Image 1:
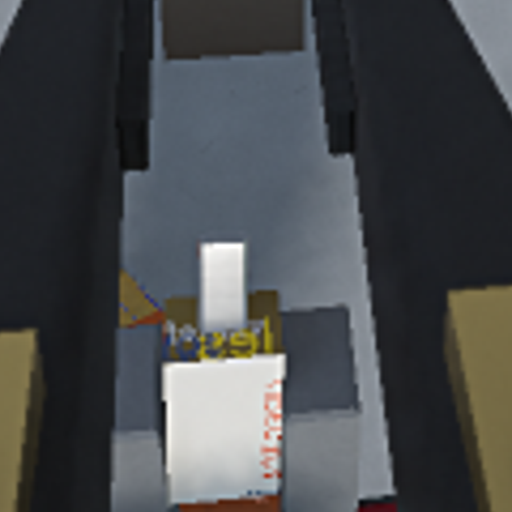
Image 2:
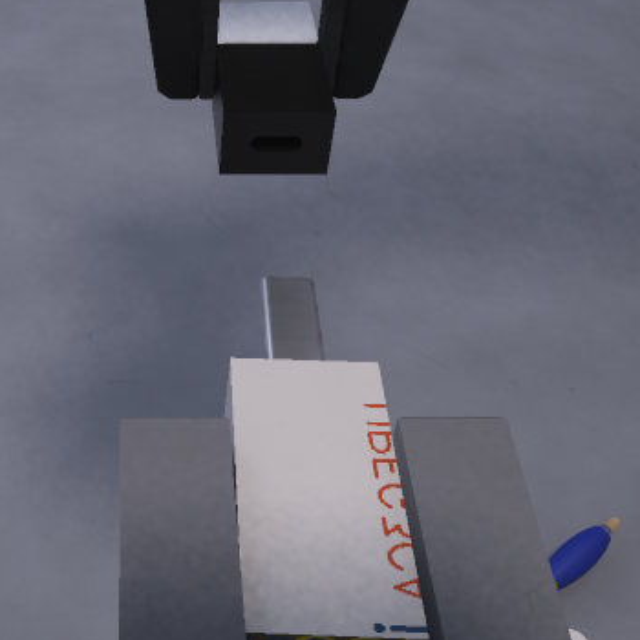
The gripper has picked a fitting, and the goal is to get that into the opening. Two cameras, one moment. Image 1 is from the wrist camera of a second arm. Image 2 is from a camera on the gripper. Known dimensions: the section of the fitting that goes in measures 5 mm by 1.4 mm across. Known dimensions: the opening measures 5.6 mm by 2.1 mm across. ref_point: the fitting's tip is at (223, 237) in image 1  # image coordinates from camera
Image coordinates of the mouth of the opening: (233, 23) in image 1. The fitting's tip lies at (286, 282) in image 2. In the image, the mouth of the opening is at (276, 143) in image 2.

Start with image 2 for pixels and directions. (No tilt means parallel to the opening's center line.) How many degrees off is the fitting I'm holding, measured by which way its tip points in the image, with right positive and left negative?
2°
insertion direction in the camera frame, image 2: [0.00, -0.67, 0.74]
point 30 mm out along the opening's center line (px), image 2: (312, 350)
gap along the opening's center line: 24.3 mm
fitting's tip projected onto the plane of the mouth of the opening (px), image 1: (213, 45)
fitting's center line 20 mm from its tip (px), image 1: (222, 372)
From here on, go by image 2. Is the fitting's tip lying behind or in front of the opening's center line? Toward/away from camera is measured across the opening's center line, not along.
in front
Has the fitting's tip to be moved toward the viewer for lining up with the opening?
no
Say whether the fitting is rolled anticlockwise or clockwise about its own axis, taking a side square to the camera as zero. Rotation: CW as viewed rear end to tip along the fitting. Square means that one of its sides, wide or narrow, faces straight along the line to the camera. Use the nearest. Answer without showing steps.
clockwise
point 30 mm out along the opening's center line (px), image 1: (243, 253)
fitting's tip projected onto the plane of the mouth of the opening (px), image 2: (261, 123)
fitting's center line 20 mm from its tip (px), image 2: (306, 466)
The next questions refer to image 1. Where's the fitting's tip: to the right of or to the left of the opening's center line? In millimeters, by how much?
1.9 mm left
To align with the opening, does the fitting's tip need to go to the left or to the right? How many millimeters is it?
1.9 mm right
